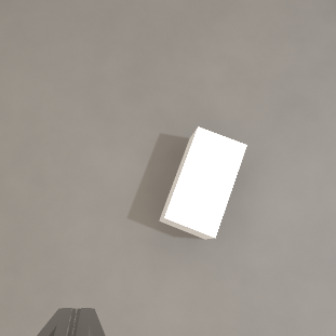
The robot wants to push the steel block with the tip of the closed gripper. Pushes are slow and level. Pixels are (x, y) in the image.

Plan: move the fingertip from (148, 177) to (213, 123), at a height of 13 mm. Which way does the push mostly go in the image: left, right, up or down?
right

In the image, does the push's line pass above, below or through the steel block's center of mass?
Above it

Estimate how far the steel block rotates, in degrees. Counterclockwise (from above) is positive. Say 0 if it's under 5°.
-22
